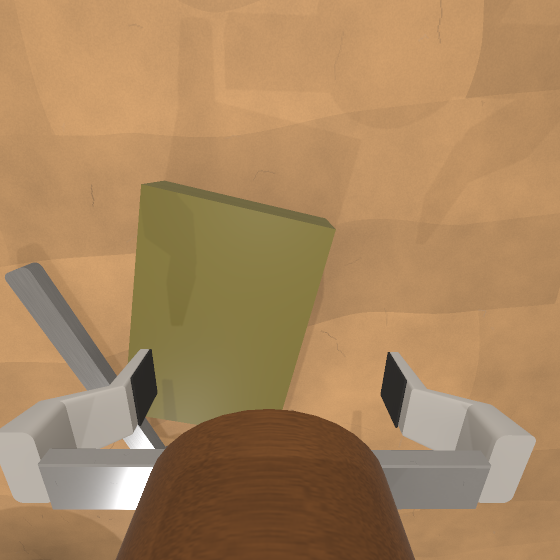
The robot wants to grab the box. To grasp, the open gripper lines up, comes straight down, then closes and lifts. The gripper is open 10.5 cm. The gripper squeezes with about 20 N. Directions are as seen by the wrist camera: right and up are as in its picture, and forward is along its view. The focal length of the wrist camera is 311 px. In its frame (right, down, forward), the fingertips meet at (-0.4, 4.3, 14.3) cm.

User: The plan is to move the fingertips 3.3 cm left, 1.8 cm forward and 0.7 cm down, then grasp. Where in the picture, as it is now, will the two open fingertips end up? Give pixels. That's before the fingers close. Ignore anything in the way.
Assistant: (104, 375) and (309, 377)

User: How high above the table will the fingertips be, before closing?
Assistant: 3.5 cm

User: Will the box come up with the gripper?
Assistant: No.

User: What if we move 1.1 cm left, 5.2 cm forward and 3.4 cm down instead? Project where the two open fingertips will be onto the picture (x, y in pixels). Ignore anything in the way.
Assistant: (170, 401) and (338, 402)

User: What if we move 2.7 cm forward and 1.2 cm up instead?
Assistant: (174, 334) and (367, 337)

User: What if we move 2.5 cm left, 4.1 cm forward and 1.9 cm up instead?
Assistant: (140, 318) and (319, 321)

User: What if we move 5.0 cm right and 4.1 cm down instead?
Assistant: (265, 461) and (492, 461)

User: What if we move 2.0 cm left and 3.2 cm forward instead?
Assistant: (141, 354) and (329, 356)

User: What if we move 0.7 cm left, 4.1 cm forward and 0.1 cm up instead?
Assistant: (170, 348) and (348, 350)

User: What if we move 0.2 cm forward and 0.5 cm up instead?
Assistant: (156, 358) and (382, 361)
